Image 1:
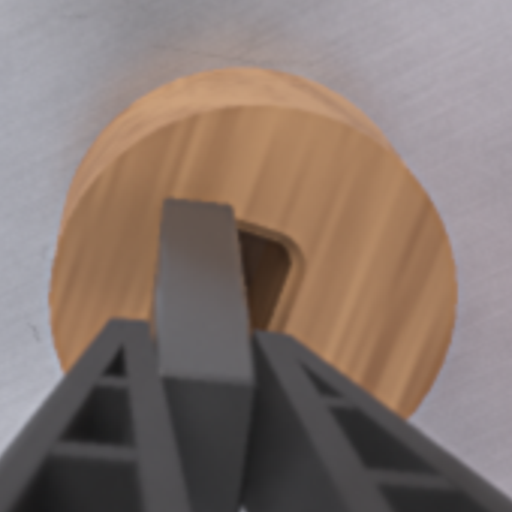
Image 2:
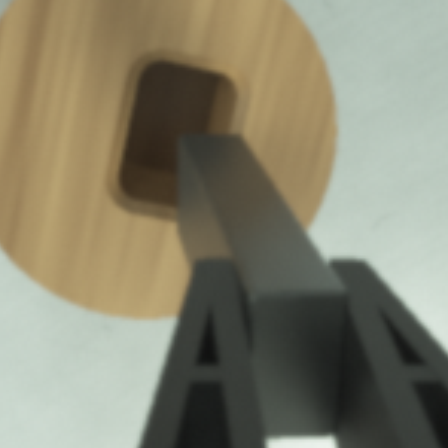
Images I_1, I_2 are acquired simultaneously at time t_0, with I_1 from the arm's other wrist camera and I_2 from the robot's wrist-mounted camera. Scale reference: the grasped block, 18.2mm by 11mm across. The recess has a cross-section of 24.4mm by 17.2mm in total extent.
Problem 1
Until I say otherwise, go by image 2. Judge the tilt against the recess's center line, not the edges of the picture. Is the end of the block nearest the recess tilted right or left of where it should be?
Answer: left
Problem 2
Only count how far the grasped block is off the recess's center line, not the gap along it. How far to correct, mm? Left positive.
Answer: 5.6 mm
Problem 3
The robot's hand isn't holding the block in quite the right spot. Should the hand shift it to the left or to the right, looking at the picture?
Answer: It should shift it to the left.
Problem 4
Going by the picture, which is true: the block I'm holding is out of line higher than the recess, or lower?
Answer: lower
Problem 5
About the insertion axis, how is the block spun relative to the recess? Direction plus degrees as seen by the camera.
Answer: CCW 12°
